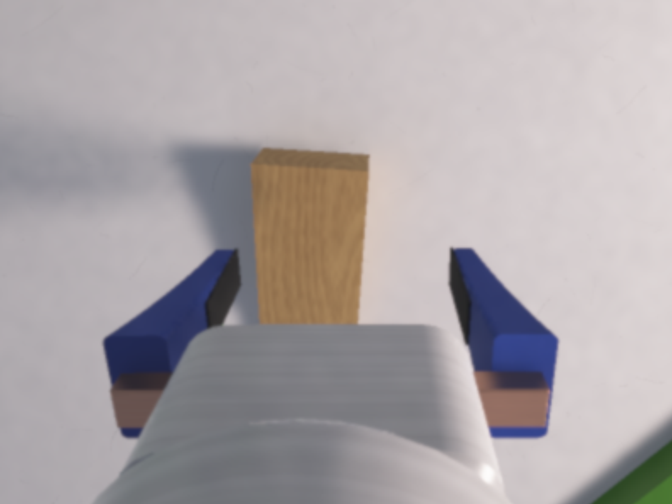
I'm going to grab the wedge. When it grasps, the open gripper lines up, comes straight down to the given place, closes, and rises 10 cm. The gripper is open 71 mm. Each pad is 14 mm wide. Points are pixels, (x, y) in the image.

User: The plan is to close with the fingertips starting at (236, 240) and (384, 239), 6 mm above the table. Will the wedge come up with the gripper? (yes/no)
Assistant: yes
